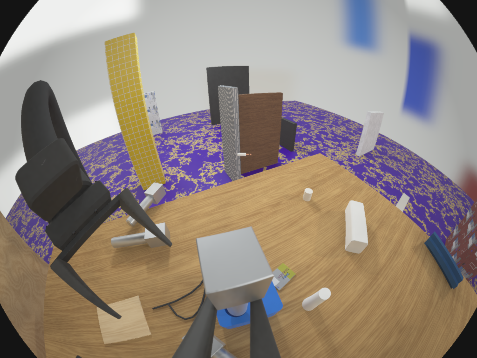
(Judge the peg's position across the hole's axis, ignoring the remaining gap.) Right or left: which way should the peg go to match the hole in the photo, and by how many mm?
Left, 1.6 mm
